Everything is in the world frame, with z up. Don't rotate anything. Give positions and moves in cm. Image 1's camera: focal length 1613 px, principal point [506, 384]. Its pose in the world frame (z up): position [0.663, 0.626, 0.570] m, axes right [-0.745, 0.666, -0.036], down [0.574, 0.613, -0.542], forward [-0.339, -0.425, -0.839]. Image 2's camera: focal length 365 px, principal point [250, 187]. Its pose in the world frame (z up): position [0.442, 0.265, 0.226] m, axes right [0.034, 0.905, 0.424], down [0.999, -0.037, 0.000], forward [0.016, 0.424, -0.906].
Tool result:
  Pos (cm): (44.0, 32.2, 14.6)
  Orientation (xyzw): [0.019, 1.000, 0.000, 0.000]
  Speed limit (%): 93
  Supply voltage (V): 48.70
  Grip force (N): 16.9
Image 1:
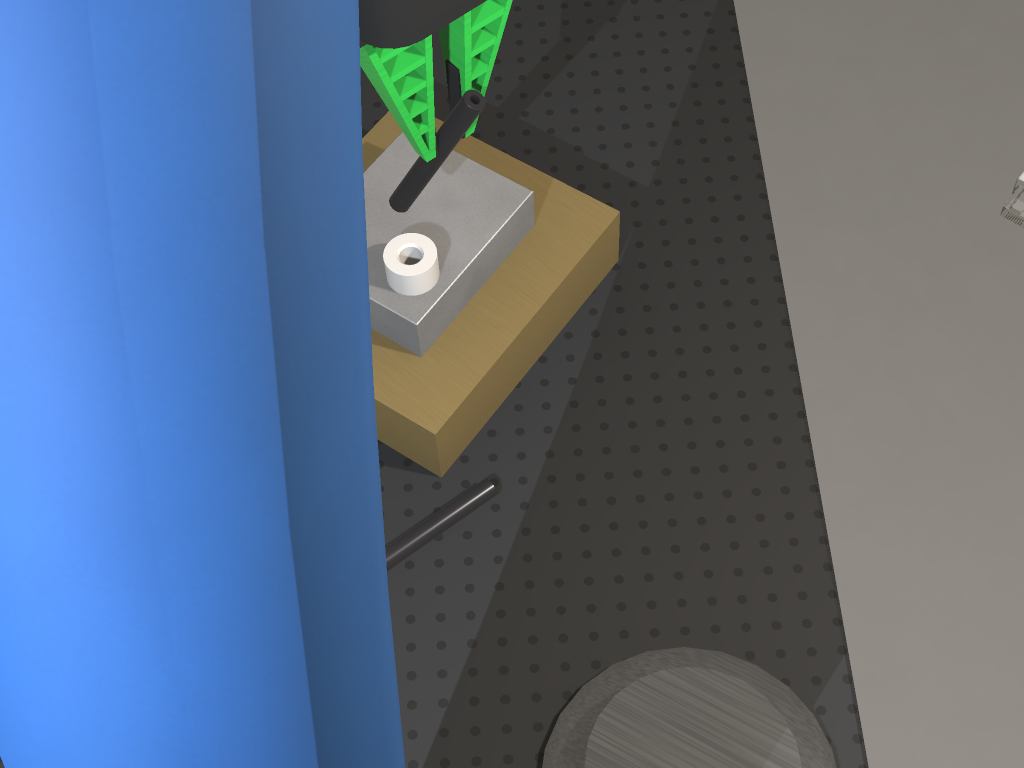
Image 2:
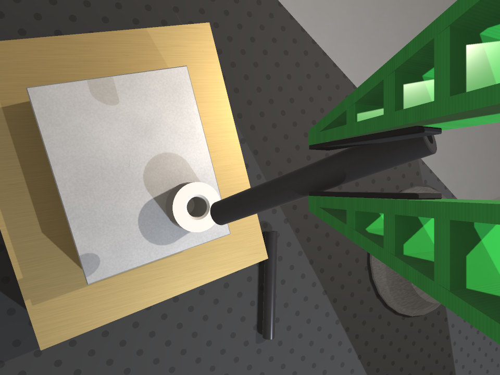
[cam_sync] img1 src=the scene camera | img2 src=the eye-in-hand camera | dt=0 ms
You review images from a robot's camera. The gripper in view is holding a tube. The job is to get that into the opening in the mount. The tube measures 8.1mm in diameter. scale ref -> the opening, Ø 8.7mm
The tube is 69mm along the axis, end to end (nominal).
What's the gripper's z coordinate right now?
14.6
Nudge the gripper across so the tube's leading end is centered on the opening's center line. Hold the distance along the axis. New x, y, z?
(43.9, 32.4, 14.6)
